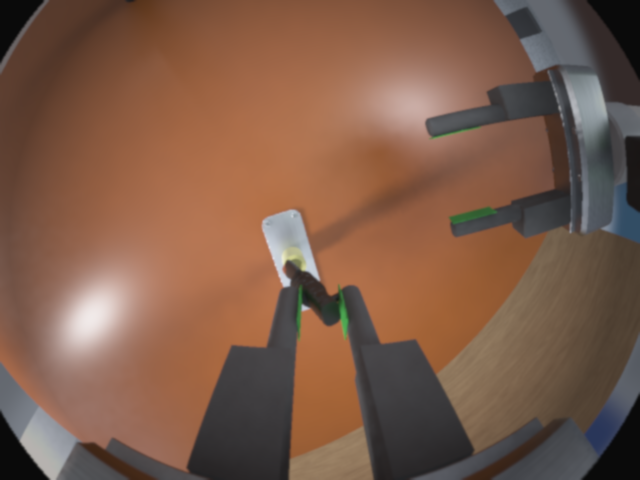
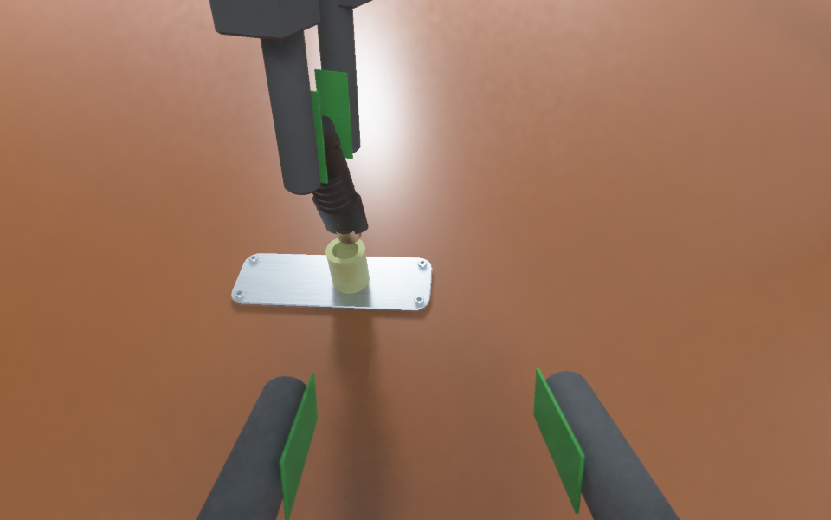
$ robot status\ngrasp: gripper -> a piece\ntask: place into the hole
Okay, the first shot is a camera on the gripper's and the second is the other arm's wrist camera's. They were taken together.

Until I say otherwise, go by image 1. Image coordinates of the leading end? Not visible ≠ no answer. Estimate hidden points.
(288, 268)
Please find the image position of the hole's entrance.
(295, 265)
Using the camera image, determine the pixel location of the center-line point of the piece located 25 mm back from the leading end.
(299, 280)
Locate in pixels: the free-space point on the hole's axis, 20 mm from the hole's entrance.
(298, 275)
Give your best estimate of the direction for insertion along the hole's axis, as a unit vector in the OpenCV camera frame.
[-0.19, -0.26, 0.95]
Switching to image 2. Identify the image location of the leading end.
(349, 234)
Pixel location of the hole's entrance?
(345, 249)
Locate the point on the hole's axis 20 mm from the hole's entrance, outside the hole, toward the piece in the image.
(339, 219)
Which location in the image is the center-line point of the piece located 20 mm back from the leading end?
(341, 210)
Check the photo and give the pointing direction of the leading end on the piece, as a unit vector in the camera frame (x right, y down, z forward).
[0.09, 0.51, 0.85]
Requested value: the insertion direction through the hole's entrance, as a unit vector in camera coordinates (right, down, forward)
[0.04, 0.69, 0.72]
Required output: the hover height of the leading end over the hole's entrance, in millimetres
5.3
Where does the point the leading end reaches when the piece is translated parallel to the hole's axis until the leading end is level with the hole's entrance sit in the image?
(351, 242)
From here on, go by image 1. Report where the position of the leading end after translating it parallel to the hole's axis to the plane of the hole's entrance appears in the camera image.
(288, 265)
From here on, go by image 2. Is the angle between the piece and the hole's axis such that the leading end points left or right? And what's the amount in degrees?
6° right
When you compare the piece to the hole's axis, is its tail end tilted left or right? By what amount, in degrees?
6° left
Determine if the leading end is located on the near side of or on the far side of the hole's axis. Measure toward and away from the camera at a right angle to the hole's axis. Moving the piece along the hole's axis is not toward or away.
Far side
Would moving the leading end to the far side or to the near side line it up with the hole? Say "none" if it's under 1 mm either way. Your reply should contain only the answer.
Near side
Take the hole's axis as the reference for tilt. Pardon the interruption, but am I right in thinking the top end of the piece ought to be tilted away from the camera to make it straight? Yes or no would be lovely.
Yes
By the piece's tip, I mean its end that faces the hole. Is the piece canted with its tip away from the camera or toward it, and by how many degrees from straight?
Tip away from the camera, 12°
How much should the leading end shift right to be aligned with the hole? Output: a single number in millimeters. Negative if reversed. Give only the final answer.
-3.5
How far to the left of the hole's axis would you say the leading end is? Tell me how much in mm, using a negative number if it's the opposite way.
-3.5
